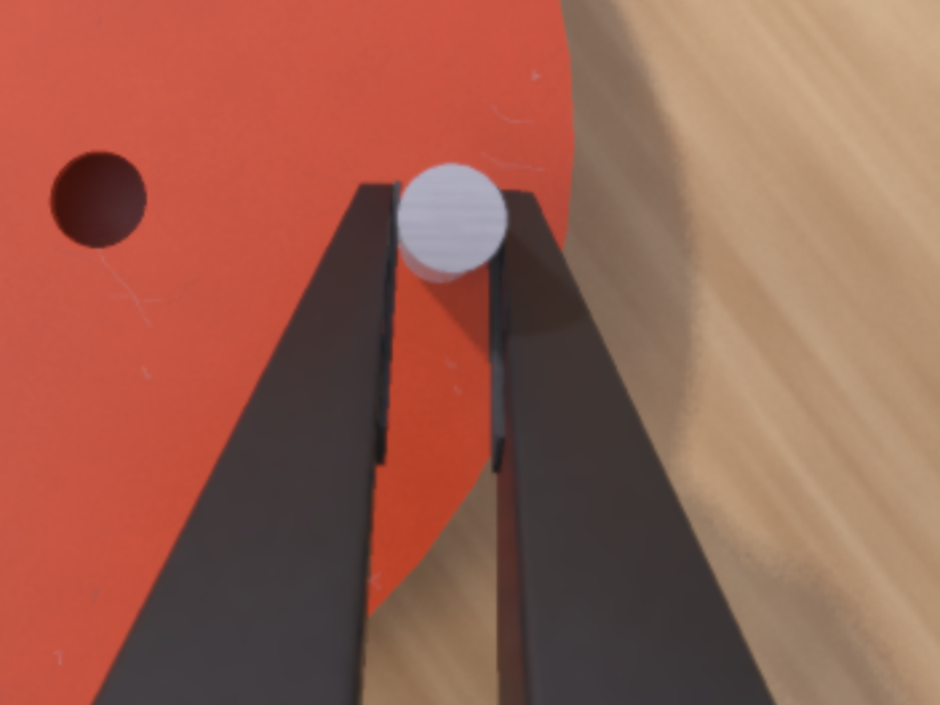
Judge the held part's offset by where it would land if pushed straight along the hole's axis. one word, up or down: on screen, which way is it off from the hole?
down
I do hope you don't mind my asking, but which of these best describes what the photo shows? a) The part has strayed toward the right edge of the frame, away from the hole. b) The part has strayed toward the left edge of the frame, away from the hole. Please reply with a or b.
a
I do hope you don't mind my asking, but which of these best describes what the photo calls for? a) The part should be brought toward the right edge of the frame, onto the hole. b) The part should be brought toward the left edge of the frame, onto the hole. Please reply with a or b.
b
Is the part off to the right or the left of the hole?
It's off to the right.
